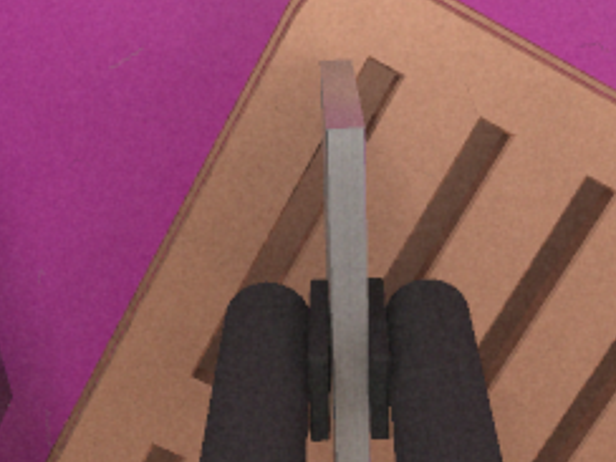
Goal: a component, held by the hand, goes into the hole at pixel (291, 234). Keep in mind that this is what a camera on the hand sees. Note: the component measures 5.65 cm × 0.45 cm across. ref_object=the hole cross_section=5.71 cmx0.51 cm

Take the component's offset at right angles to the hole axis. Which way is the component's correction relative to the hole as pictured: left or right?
Left
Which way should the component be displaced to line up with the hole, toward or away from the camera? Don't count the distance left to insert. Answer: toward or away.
toward
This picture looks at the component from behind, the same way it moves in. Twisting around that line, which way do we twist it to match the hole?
Clockwise.
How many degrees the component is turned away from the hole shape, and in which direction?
30° counterclockwise
